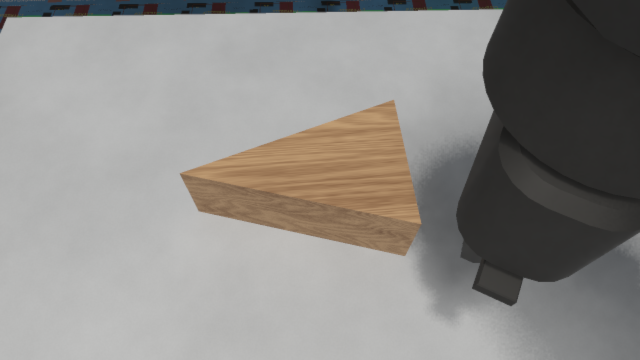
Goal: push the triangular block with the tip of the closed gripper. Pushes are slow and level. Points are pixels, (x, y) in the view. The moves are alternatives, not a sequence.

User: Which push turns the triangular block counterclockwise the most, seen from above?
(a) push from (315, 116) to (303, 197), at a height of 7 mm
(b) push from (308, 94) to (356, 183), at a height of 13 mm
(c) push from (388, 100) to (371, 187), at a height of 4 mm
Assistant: (a)
